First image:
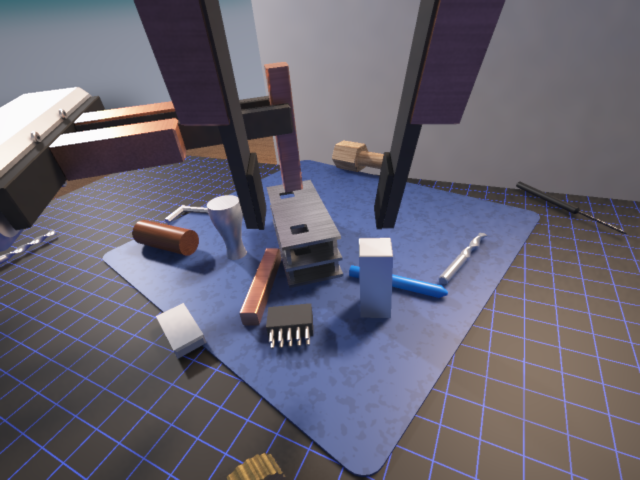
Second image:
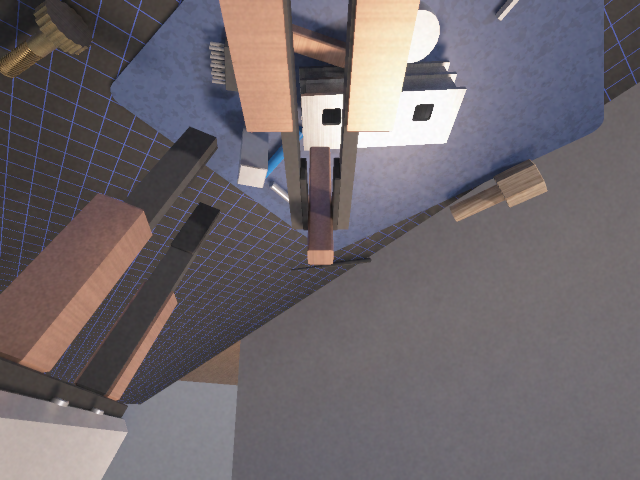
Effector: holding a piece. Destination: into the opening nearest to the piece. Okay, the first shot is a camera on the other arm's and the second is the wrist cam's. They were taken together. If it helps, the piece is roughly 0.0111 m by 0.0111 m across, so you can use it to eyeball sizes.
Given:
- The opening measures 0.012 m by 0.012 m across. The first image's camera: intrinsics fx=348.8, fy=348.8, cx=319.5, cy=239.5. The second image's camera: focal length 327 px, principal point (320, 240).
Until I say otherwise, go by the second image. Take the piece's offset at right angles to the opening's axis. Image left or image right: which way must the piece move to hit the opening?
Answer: Image right
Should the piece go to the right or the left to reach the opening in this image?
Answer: The right
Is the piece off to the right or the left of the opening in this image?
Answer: The left
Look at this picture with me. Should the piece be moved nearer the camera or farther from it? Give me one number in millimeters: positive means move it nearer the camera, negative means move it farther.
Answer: -3 mm
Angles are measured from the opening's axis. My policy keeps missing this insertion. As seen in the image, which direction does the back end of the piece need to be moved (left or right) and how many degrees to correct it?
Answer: Right, 4 degrees
